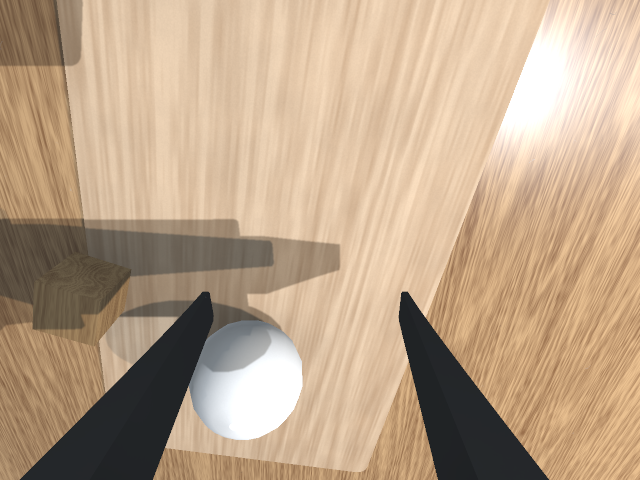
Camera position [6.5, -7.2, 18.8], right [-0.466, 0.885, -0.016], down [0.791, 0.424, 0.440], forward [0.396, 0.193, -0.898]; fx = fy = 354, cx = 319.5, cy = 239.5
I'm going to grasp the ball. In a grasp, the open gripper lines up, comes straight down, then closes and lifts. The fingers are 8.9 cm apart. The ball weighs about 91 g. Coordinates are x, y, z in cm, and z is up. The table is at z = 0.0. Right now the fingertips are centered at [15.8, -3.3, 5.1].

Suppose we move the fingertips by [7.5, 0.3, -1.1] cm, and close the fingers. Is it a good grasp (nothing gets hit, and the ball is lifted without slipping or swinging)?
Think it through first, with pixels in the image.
Open fingertips: [177, 387] and [329, 388]
Their height above the table: 4.0 cm
Way in: clear.
The fingers overlap it by 2.6 cm from their tips.
Width at the pads: 6.3 cm
Once gripped, the pads press on it about 10° from head-on.
Weight: about 91 g
Center of mass: [247, 376], 0.1 cm horizontally from the middle of where it's gripped
The pads can hold that.
Answer: Yes.
